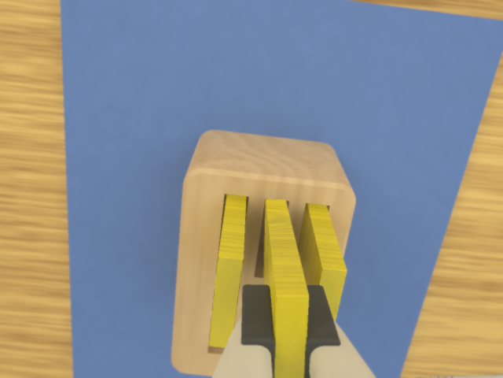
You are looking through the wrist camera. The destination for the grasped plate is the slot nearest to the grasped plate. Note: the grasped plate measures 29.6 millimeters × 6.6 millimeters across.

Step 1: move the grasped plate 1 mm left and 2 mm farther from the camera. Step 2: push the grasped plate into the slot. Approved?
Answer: Not yet. Tilt the grasped plate's tail end 6.7° farther from the camera, pivoting on its tip. Twist it 6.0° clockwise, as seen from its tail end. Then make that move, and guide it straight in.
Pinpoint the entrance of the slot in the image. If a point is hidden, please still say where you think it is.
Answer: [271, 240]
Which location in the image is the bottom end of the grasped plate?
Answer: [274, 240]
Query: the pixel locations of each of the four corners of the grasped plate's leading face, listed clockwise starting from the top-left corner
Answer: [265, 198], [285, 199], [282, 280], [263, 280]
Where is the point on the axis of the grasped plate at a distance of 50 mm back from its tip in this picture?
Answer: [285, 323]
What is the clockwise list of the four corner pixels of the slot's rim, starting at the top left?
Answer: [265, 198], [289, 201], [276, 279], [253, 277]
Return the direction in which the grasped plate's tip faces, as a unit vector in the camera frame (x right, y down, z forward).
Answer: [0.00, -0.28, 0.96]
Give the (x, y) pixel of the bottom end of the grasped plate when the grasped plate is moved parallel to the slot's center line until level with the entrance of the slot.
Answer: [273, 235]
